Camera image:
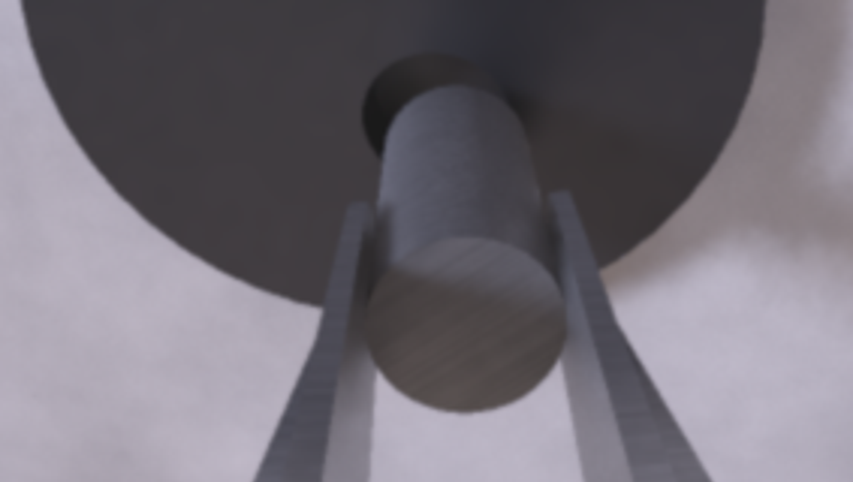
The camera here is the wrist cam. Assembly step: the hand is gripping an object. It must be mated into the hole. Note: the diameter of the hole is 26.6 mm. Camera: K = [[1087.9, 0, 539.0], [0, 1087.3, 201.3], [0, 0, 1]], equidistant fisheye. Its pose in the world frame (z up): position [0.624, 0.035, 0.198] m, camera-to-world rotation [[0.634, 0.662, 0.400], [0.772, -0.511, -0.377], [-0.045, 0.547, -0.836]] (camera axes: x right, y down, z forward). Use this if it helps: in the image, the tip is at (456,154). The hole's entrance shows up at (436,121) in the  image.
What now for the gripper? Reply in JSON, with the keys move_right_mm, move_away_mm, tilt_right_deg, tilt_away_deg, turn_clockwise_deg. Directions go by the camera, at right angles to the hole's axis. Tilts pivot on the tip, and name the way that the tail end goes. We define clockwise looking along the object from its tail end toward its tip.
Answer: {"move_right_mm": -4.8, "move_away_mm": -1.3, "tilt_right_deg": -5, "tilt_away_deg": 12, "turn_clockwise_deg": 0}
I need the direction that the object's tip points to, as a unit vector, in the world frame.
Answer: [0.05, -0.22, -0.98]
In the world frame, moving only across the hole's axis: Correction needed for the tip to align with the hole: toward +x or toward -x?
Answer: -x
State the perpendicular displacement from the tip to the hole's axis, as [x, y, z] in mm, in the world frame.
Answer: [-4.6, -1.8, 0.0]
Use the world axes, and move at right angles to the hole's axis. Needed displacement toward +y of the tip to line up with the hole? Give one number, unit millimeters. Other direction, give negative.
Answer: -1.8
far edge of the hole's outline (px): (422,183)
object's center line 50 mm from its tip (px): (464,290)
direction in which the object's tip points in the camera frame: [-0.09, -0.39, 0.92]
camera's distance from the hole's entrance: 19.0 cm
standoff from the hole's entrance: 7.1 mm
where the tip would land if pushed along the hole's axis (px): (461,133)
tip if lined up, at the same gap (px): (431,141)
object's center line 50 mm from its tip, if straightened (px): (416,347)
